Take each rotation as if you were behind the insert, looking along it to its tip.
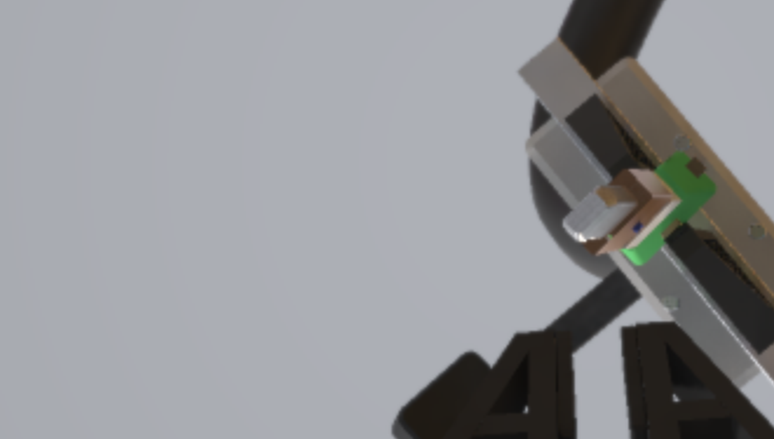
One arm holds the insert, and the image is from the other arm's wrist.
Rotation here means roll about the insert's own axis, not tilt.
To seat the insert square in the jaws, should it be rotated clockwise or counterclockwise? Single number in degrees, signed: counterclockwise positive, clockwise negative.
4
